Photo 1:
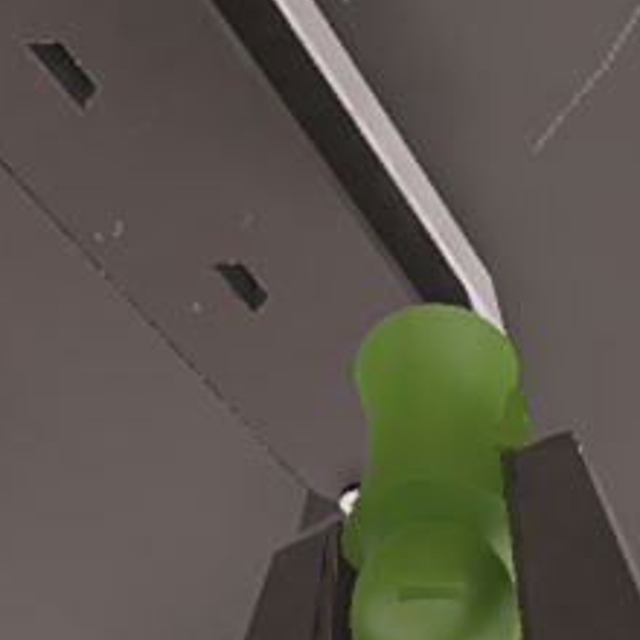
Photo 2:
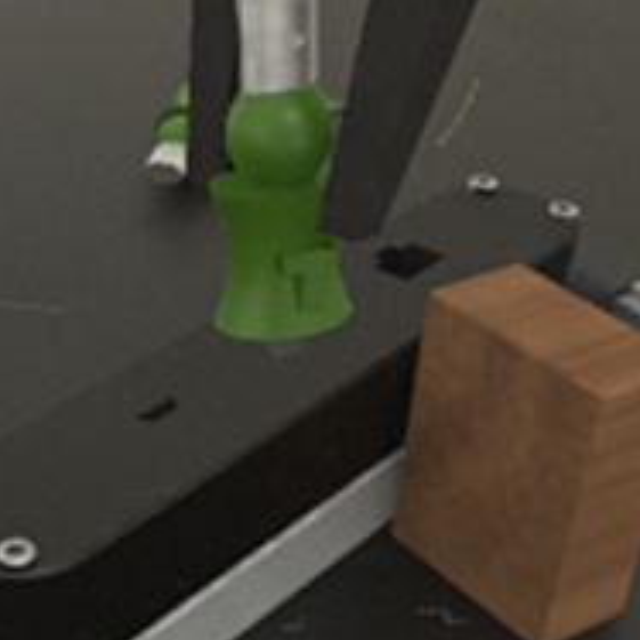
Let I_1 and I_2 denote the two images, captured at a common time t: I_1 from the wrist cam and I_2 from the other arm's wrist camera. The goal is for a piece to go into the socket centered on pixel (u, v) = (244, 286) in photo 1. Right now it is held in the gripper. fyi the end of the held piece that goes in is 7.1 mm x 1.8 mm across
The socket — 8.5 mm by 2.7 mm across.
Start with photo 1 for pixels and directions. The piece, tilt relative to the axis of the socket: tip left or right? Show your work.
Tip at (436, 330)
20 mm back along its center line: (435, 525)
If it were straight, that would be at (470, 517)
The difference has a component of 34.1 px left
At about 12.97 px/mm, that's 34.1 / 12.97 = 2.6 mm
Its tail end leans asin(2.6 / 20) = 7° that way, so its tip points right
Answer: Right

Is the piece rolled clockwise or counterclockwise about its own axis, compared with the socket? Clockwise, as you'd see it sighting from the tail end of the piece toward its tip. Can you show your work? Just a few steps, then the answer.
Across its tip, its midline runs from (428, 330) to (444, 329)
Matched to the socket, that would run from (429, 332) to (443, 327)
So it's rolled about 24° clockwise
Answer: Clockwise

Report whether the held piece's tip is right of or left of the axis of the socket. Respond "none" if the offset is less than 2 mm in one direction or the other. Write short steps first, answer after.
Tip at (436, 330), socket at (244, 286)
Gap along the axis ≈ 17.2 mm
Pushed straight in, it lands at (415, 211)
Its miss has a component of 175.6 px right
Scale that way ≈ 9.48 px/mm
Offset = 175.6 / 9.48 = 18.5 mm
Answer: Right

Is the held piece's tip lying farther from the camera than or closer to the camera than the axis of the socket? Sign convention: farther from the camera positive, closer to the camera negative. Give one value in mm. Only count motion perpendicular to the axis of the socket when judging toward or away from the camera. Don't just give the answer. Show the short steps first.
Photo 1: tip at (436, 330), socket at (244, 286)
Photo 2: tip at (283, 352), socket at (160, 409)
Let g be the gap along the axis, d the offset away from photo 1's camera, and s the offset to the right in photo 1
s ≈ 18.5 mm
In photo 1 it looks 4.0 mm out along the axis: 0.68 g + 0.73 d - 0.08 s = 4.0
In photo 2 it looks 7.5 mm out along the axis: 0.85 g - 0.22 d - 0.48 s = 7.5
Solving: g = 17.1 mm, d = -8.4 mm
Answer: -8.4
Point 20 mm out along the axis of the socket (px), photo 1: (241, 434)
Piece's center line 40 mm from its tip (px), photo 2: (277, 15)
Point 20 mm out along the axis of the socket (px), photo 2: (164, 278)
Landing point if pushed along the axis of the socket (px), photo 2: (273, 467)

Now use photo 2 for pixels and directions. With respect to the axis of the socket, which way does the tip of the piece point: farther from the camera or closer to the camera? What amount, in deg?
Closer, 6 degrees

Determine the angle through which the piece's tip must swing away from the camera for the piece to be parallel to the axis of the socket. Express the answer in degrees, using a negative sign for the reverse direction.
+6
